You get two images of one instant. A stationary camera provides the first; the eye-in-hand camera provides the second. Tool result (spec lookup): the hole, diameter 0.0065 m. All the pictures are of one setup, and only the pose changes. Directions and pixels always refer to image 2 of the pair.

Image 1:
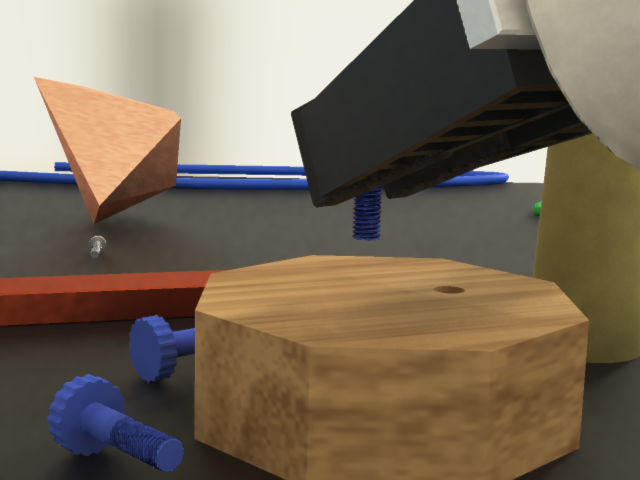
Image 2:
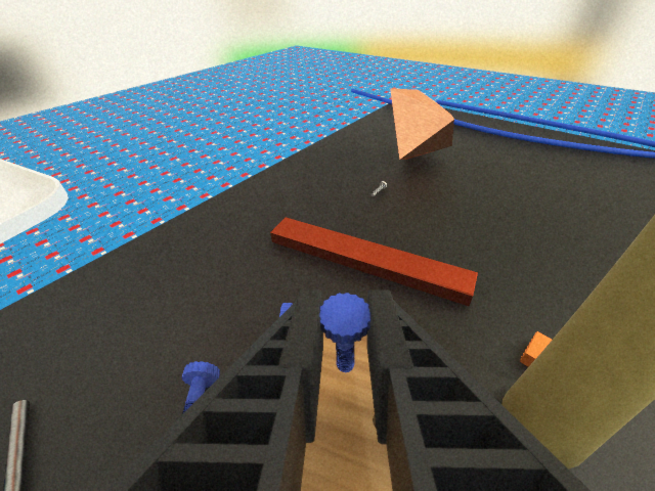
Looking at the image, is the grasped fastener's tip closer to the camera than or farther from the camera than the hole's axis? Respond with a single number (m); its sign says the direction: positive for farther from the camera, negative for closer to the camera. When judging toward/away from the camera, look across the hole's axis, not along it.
0.0118
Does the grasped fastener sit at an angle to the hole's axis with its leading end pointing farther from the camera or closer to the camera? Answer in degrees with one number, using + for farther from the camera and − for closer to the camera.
0.0
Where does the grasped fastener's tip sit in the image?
[345, 364]
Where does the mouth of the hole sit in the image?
[383, 421]

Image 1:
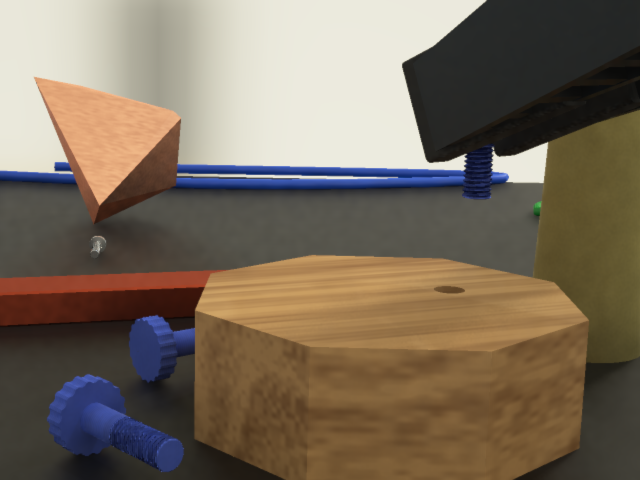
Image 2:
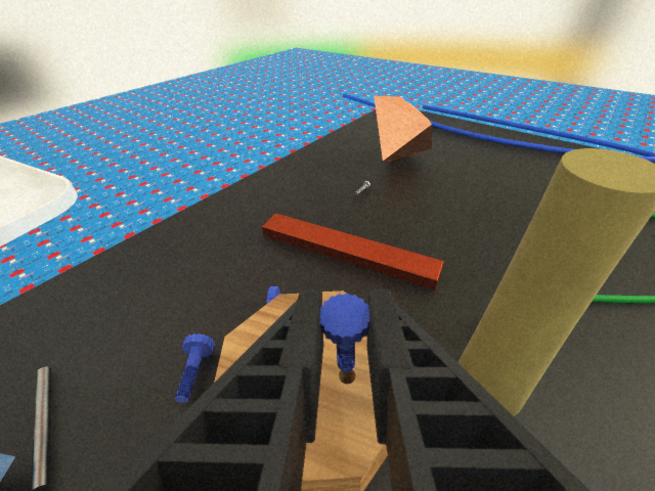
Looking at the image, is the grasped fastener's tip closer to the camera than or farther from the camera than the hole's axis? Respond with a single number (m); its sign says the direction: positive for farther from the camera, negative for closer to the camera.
-0.0063
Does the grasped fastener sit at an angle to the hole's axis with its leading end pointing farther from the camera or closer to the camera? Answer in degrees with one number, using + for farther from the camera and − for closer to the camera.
1.1
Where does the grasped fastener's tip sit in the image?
[346, 363]
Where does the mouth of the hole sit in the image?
[347, 375]
